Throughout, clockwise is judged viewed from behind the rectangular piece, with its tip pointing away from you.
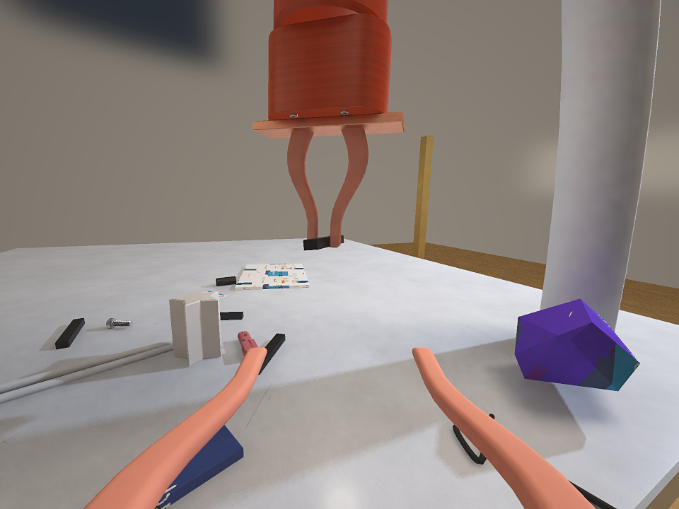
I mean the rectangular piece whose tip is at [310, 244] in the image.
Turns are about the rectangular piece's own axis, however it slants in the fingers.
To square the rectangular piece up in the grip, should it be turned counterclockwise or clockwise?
Counterclockwise
